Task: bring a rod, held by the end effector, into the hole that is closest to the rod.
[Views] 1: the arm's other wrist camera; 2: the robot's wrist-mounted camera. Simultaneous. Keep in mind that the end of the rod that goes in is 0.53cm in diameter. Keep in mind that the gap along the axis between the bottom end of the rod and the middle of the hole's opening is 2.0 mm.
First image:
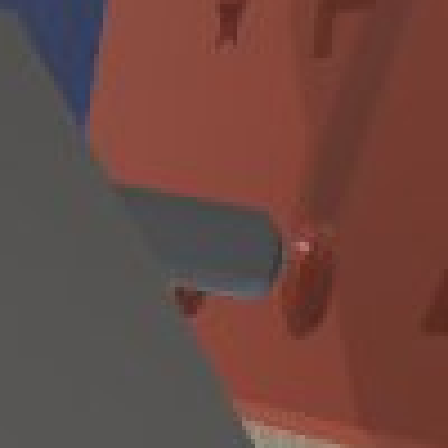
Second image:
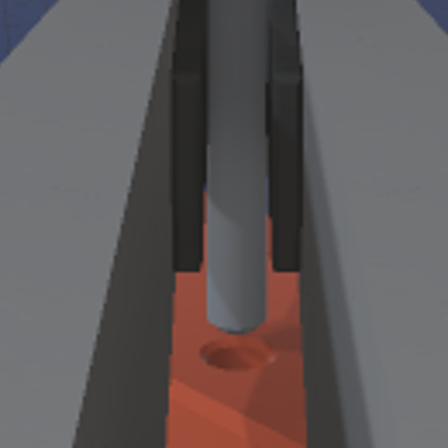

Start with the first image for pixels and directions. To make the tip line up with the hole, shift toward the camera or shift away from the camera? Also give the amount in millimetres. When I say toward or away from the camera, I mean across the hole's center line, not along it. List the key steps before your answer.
The first image: tip at (268, 256), hole at (308, 279)
The second image: tip at (236, 324), hole at (237, 353)
Let g be the gap along the axis, d the offset away from the first image's camera, and s the offset downward in the first image
s ≈ -0.8 mm
In the first image it looks 2.4 mm out along the axis: 0.92 g + 0.39 d = 2.4
In the second image it looks -0.1 mm across the axis (right is positive): -0.62 d - 0.78 s = -0.1
Solving: g = 2.1 mm, d = 1.2 mm
Answer: toward, 1.2 mm
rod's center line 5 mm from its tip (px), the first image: (187, 241)
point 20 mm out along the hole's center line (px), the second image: (236, 137)
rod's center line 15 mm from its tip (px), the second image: (237, 168)
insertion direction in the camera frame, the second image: [0.00, 0.98, 0.20]
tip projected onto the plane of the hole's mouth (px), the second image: (237, 346)
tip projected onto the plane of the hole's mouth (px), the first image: (302, 263)

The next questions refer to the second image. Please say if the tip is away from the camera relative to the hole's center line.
yes
